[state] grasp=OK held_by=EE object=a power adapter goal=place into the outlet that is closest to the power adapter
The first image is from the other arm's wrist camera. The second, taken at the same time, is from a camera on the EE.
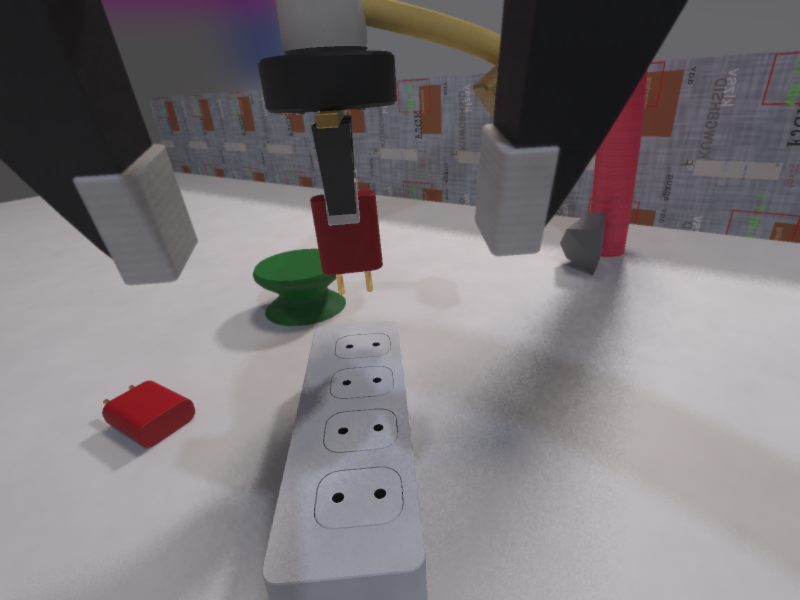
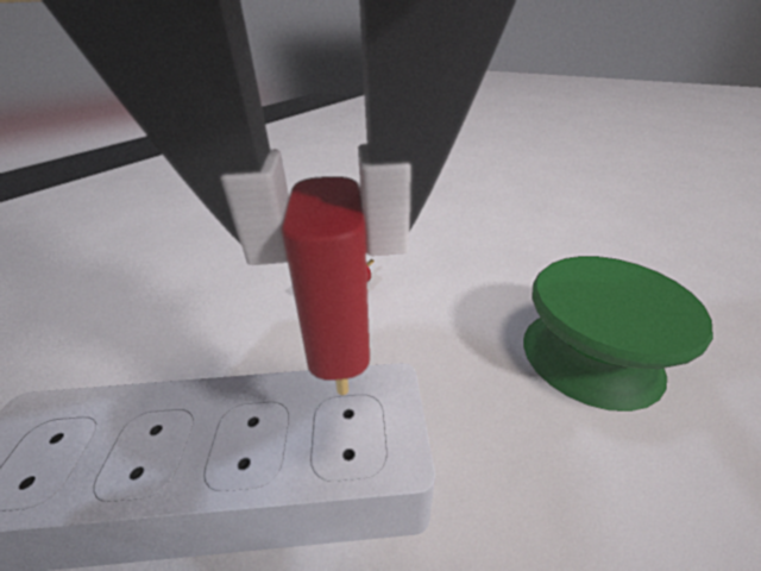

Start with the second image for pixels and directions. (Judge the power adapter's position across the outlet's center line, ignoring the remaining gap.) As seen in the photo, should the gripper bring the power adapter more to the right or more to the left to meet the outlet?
It should bring it more to the left.
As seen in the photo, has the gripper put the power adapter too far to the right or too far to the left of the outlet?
It has put it too far to the right.
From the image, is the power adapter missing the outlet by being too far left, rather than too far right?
No
